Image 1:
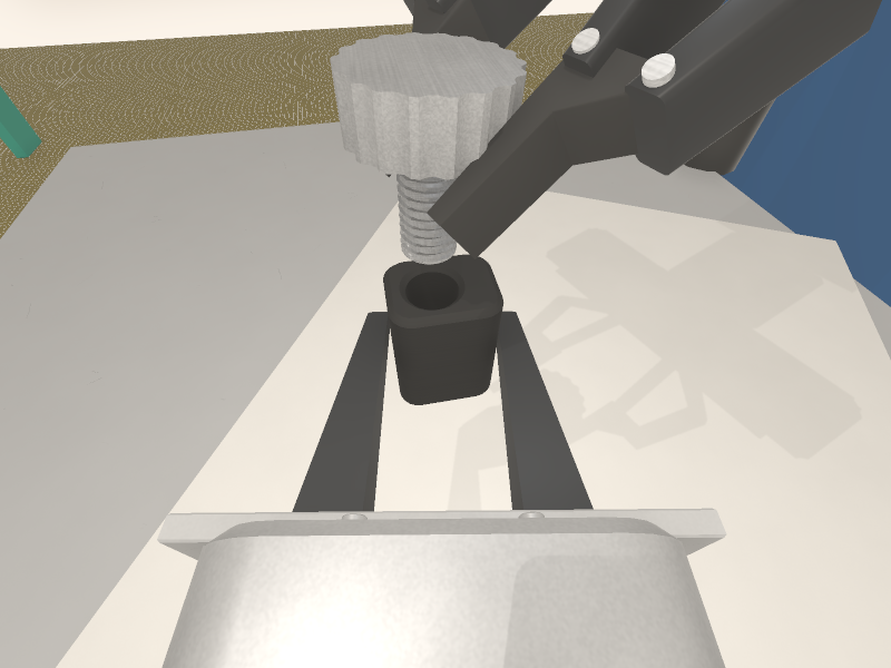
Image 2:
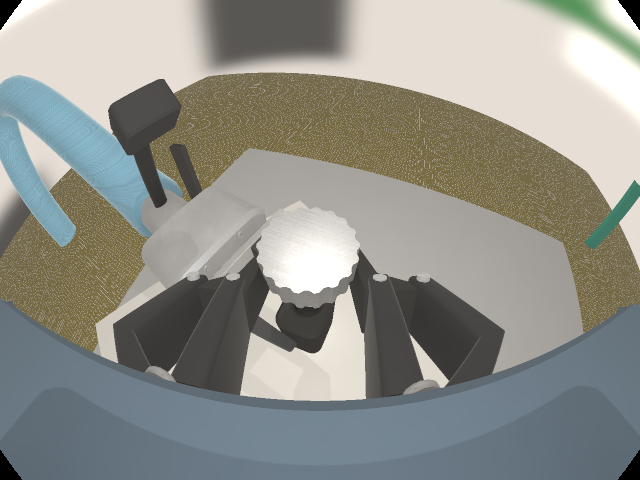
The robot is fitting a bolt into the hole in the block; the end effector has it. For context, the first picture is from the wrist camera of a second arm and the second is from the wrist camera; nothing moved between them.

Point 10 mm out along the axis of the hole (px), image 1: (431, 260)
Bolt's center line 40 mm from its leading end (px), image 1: (429, 91)
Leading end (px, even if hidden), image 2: (311, 293)

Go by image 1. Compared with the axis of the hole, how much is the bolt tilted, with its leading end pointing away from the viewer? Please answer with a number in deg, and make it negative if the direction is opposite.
-1
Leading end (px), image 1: (428, 247)
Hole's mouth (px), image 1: (432, 286)
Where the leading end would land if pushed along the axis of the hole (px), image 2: (311, 302)

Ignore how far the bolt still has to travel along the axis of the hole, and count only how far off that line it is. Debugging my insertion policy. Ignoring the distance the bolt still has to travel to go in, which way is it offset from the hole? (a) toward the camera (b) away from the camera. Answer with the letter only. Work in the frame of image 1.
b

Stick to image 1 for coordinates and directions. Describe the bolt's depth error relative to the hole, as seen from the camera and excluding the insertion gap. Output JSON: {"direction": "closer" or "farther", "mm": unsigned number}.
{"direction": "farther", "mm": 3}
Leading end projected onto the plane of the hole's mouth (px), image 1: (430, 279)
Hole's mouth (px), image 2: (307, 301)
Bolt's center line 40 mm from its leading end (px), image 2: (308, 253)
